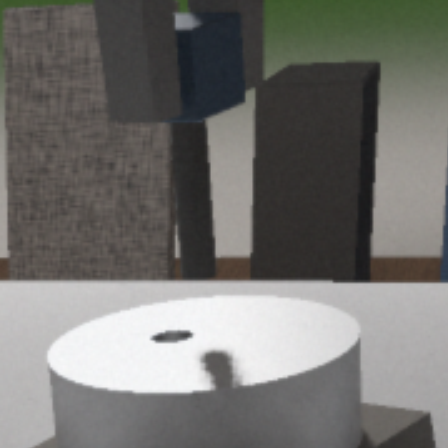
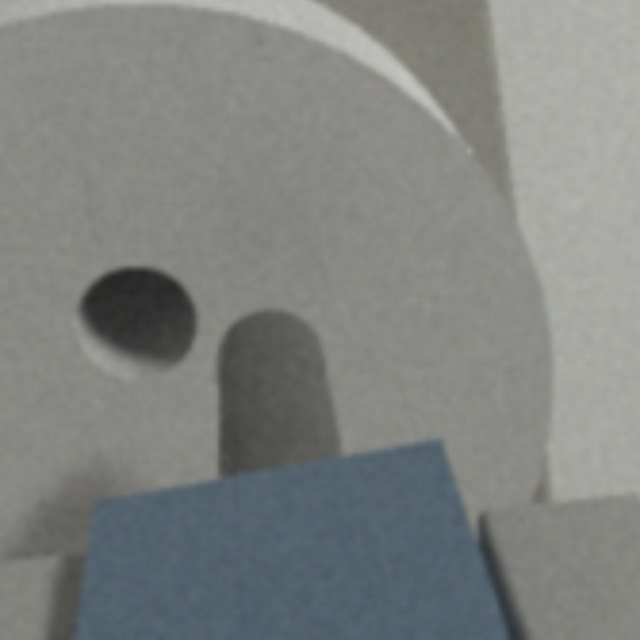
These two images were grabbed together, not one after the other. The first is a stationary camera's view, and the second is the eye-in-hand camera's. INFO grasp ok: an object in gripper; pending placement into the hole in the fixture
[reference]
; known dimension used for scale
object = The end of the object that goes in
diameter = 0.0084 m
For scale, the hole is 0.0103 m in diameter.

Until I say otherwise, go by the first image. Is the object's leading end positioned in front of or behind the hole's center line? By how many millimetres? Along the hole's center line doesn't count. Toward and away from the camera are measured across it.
behind, 8.1 mm

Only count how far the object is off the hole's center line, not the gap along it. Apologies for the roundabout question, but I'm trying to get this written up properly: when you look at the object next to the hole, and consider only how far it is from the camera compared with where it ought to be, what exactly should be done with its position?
Move it closer to the camera

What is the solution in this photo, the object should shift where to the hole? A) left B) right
A

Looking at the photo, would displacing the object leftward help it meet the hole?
Yes

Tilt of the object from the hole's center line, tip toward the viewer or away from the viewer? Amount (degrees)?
away, 1°
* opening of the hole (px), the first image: (172, 336)
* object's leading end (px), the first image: (199, 275)
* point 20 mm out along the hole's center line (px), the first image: (166, 252)
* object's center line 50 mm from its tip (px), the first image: (183, 58)
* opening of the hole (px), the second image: (136, 323)
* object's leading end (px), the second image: (270, 359)
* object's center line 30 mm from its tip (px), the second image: (290, 544)
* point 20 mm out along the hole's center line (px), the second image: (131, 418)
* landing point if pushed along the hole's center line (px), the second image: (262, 308)
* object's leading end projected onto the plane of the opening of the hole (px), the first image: (201, 323)

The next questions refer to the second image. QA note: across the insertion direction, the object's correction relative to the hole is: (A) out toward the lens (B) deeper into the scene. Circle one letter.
B

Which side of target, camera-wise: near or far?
Near.
